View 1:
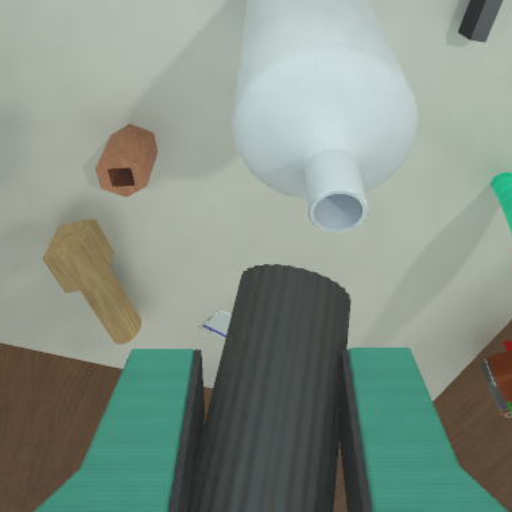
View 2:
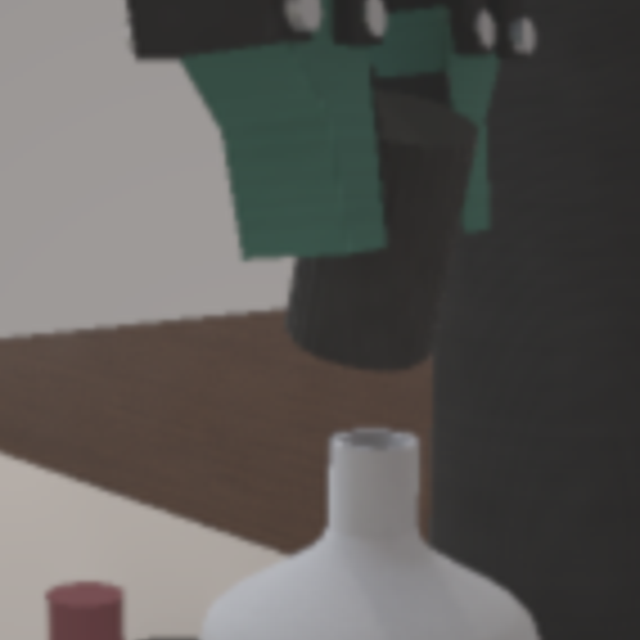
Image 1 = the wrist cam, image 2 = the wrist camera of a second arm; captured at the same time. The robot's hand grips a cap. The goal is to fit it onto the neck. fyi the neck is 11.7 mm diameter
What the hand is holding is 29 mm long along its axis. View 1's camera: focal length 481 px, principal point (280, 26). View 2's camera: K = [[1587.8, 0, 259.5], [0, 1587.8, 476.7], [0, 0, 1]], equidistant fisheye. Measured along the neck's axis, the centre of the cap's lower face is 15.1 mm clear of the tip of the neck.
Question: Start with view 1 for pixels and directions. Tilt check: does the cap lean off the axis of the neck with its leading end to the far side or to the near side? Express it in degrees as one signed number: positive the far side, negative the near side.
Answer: -15

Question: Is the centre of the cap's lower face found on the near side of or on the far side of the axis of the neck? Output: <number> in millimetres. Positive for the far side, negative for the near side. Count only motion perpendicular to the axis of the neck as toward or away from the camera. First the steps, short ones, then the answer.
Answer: View 1: leading end at (295, 289), neck at (338, 212)
View 2: leading end at (358, 335), neck at (375, 439)
Let g be the gap along the axis, d the offset away from view 1's camera, and s the offset to the right in view 1
s ≈ -9.2 mm
In view 1 it looks 11.1 mm out along the axis: 0.73 g + 0.68 d + 0.04 s = 11.1
In view 2 it looks 12.8 mm out along the axis: 0.98 g - 0.07 d + 0.2 s = 12.8
Solving: g = 15.0 mm, d = 0.8 mm
=> +0.8

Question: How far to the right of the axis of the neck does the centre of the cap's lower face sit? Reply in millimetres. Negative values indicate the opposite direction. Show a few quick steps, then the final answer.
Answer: Leading end at (295, 289), neck at (338, 212)
Gap along the axis ≈ 15.1 mm
Pushed straight on, it lands at (291, 218)
Its miss has a component of 46.9 px left
Scale that way ≈ 5.12 px/mm
Offset = 46.9 / 5.12 = 9.2 mm
=> -9.2
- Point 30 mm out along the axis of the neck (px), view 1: (364, 380)
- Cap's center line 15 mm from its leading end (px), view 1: (276, 398)
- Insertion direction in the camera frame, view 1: [-0.01, -0.43, 0.90]
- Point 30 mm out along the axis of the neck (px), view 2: (379, 209)
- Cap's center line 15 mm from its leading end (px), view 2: (380, 224)
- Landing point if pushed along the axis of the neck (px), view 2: (356, 454)

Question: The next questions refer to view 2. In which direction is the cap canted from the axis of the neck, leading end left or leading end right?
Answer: Left

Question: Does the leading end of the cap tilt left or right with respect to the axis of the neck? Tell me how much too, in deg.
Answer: Left, 9°

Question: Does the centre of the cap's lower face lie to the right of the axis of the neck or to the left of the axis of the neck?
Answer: Left

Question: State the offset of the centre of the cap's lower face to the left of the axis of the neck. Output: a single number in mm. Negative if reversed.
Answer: +2.3
